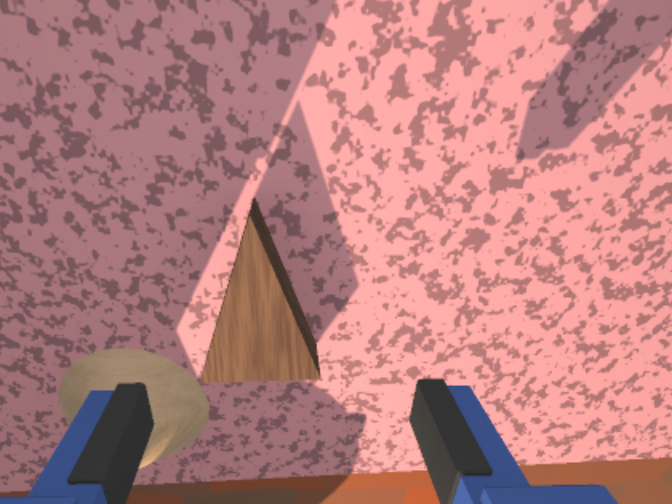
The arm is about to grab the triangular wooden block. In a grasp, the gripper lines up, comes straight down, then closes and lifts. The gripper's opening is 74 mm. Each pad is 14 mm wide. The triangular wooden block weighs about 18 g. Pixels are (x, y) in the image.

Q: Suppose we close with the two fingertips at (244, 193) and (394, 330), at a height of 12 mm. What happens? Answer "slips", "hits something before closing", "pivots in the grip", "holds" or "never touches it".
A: holds
